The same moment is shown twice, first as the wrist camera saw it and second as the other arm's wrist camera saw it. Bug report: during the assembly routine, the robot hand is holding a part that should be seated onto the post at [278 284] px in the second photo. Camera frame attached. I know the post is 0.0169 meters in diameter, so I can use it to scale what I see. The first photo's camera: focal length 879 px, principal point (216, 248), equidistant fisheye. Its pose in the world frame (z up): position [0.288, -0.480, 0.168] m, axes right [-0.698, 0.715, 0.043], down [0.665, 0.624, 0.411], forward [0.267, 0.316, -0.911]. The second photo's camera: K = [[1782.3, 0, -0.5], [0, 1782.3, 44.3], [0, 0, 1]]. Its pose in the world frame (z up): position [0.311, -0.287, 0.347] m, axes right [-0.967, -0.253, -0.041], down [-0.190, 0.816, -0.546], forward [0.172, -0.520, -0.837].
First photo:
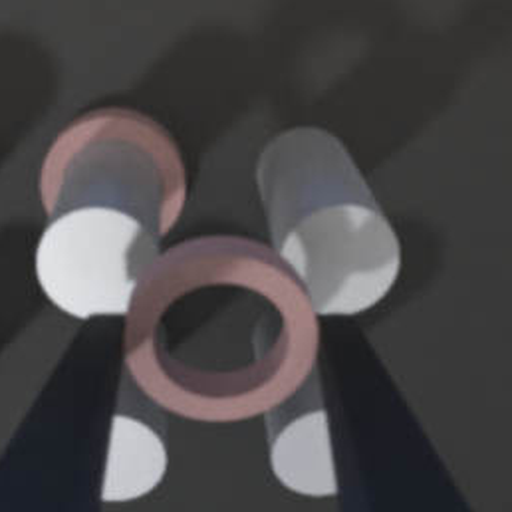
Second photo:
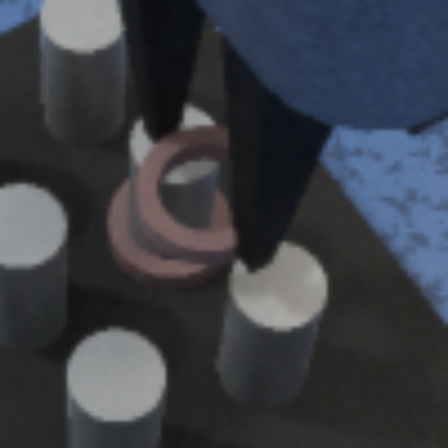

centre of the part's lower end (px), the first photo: (219, 319)
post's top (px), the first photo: (340, 261)
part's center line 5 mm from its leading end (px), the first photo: (221, 339)
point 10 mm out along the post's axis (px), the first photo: (353, 294)
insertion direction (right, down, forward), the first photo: [-0.04, -0.41, 0.91]
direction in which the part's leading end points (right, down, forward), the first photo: [-0.04, -0.44, 0.90]
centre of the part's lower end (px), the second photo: (205, 202)
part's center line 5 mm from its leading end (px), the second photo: (206, 189)
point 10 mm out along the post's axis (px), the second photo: (283, 259)
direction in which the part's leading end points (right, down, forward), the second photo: [0.07, 0.53, 0.84]
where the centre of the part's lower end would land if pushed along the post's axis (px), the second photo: (203, 222)
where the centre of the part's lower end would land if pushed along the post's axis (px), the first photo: (216, 293)
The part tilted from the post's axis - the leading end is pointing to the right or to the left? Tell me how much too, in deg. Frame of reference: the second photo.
right, 1°
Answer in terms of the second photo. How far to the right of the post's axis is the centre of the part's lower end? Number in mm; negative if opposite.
-14.8
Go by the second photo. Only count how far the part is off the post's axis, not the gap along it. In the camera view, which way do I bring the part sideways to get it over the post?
To the right
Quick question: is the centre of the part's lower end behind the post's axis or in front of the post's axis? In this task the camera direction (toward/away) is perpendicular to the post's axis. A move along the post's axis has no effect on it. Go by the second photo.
behind
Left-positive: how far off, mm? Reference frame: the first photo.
17.8 mm
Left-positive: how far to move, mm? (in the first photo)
-17.8 mm
